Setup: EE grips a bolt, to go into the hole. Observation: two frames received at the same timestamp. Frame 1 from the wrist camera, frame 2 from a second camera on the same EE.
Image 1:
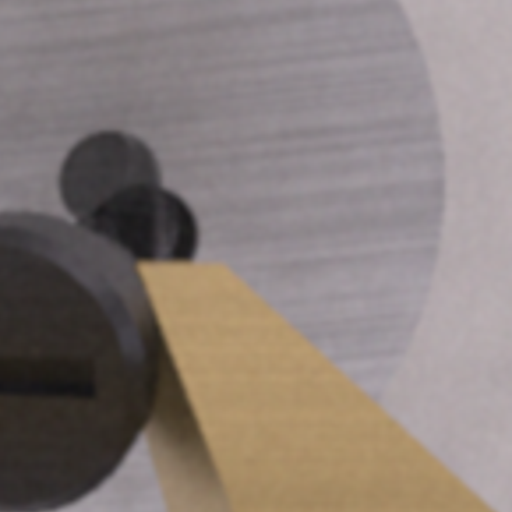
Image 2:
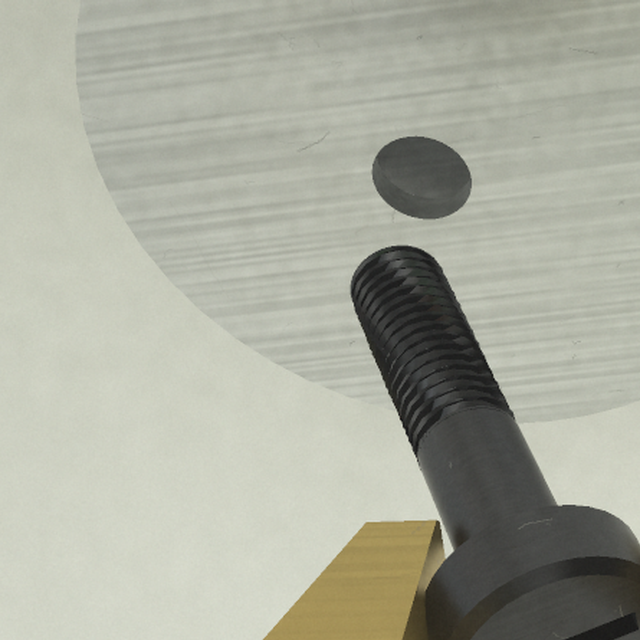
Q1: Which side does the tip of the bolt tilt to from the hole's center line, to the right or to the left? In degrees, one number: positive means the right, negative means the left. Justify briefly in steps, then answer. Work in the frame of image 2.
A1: Tip at (396, 284)
50 mm back along its center line: (523, 566)
If it were straight, that would be at (339, 611)
The difference has a component of 172.0 px to the right
At about 10.11 px/mm, that's 172.0 / 10.11 = 17.0 mm
Its back end leans asin(17.0 / 50) = 20° that way, so its tip points to the left
Answer: -20
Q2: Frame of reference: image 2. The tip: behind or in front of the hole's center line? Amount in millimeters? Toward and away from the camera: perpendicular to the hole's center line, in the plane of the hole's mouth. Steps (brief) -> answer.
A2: Tip at (396, 284), hole at (422, 179)
Gap along the axis ≈ 25.6 mm
Pushed straight in, it lands at (417, 160)
Its miss has a component of 17.1 px toward the viewer
Scale that way ≈ 6.06 px/mm
Offset = 17.1 / 6.06 = 2.8 mm
Answer: 2.8 mm in front
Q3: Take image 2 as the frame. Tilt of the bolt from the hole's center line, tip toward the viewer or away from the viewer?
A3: away
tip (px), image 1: (148, 233)
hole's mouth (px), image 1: (110, 181)
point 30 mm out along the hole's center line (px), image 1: (156, 212)
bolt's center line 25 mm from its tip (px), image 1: (100, 278)
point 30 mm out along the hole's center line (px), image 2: (397, 326)
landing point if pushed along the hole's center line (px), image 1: (110, 204)
